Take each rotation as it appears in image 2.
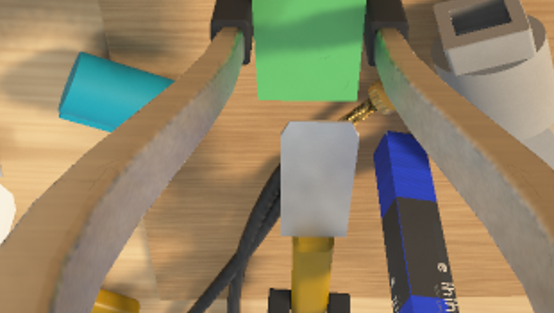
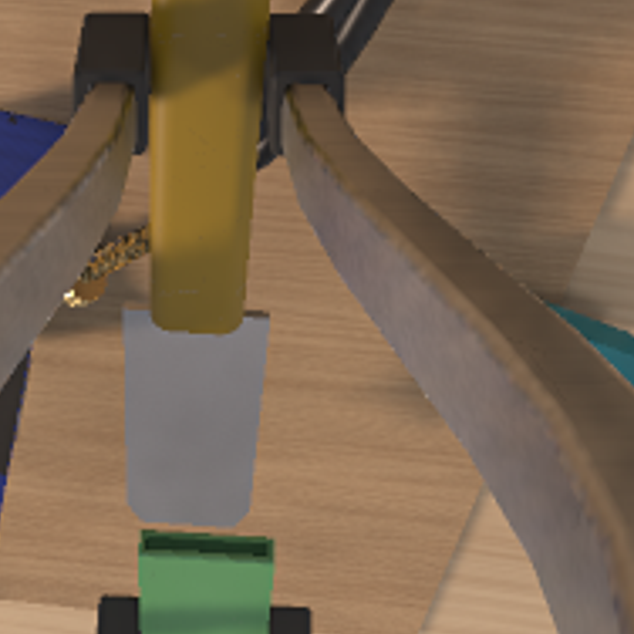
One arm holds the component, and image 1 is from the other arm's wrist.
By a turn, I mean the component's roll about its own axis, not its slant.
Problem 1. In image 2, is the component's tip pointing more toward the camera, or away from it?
away
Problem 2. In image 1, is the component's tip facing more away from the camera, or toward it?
toward
